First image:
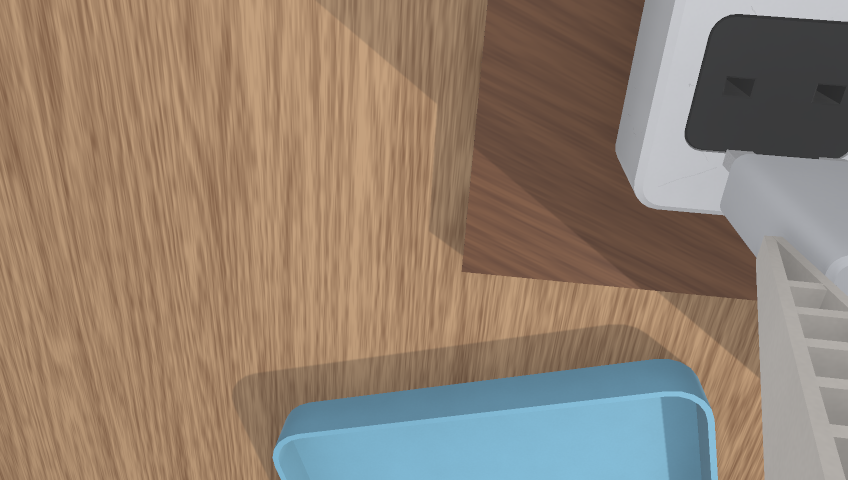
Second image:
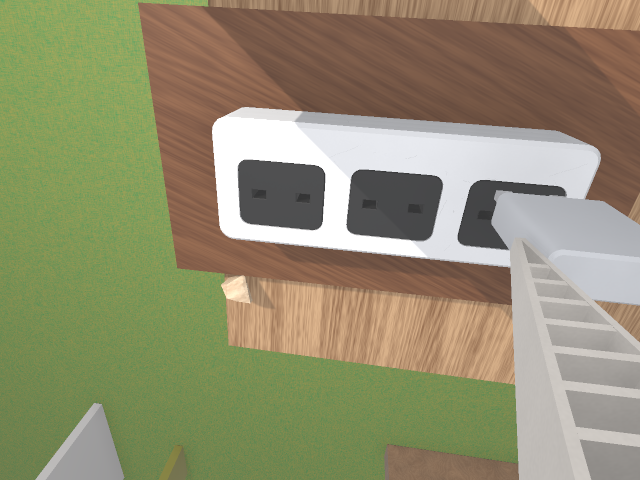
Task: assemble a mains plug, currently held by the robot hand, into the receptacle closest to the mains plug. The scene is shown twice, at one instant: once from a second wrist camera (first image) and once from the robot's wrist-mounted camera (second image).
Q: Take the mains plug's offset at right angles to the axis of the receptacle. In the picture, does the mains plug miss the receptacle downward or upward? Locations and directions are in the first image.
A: It misses downward in the picture.
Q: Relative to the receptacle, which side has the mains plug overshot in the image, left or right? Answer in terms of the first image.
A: Left
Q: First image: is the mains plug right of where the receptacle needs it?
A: no
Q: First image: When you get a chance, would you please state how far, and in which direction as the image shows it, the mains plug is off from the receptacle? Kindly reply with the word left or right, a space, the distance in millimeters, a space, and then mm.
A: left 0.9 mm
